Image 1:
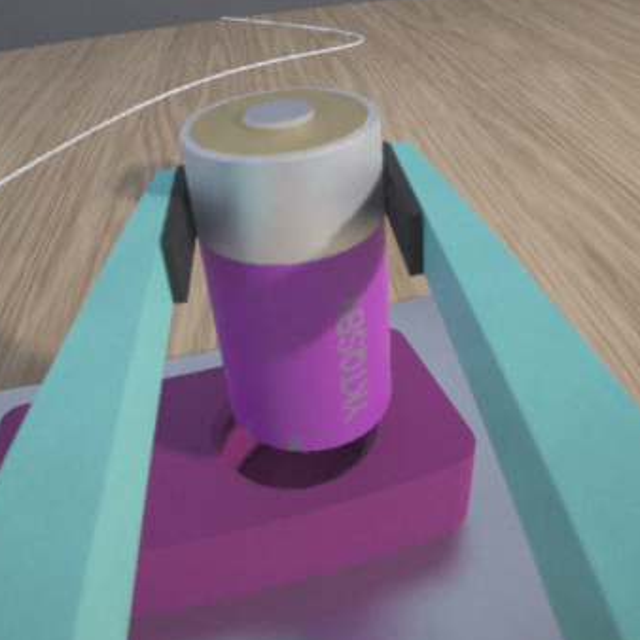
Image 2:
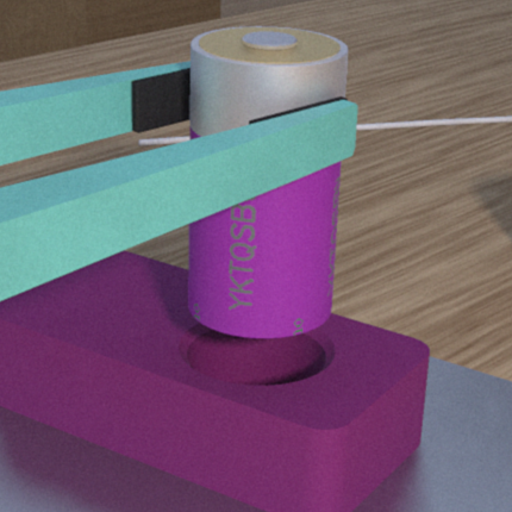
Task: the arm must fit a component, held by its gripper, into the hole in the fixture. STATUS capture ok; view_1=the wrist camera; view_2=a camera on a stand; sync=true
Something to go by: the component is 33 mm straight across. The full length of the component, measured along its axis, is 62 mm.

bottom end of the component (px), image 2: (259, 306)
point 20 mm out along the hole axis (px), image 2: (259, 270)
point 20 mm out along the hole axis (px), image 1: (284, 361)
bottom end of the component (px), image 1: (310, 394)
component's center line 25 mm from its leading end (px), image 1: (299, 298)
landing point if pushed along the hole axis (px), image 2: (257, 359)
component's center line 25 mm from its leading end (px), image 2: (263, 205)
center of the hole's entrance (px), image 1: (293, 426)
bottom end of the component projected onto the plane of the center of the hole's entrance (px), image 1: (315, 437)
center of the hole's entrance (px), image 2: (257, 347)

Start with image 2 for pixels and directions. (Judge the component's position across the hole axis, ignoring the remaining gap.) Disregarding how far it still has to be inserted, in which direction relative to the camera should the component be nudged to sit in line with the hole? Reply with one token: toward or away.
away
